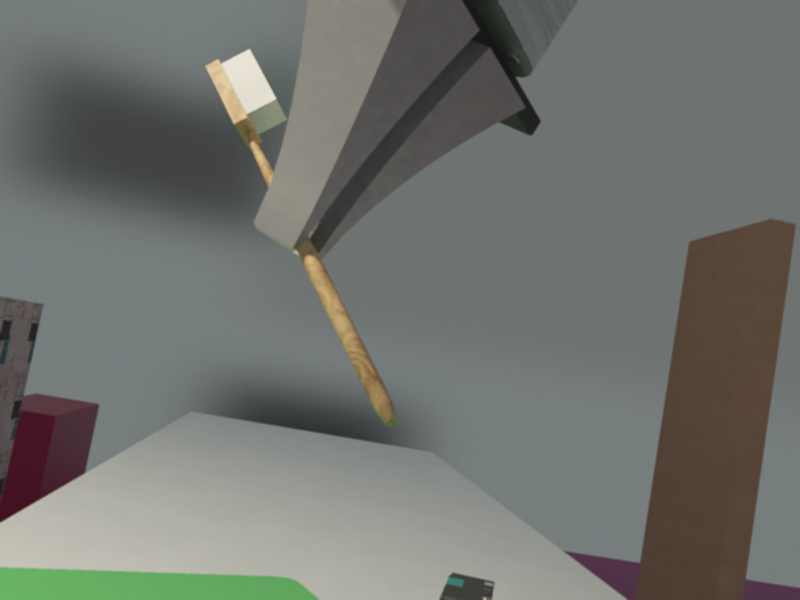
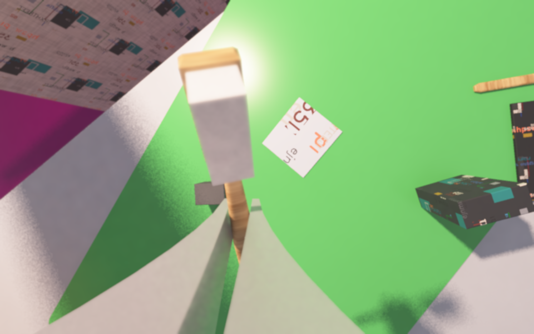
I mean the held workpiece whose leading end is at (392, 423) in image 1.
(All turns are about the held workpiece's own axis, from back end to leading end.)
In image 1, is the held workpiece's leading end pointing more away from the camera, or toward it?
Toward
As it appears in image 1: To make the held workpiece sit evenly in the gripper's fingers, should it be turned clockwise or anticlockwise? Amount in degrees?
15 deg anticlockwise
